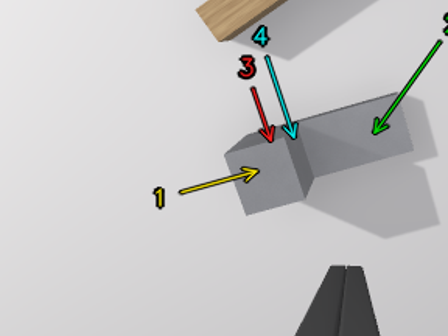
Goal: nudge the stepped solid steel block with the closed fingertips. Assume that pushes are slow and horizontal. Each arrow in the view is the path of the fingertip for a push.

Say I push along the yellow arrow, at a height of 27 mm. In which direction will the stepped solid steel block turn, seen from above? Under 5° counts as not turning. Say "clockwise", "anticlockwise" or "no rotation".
no rotation
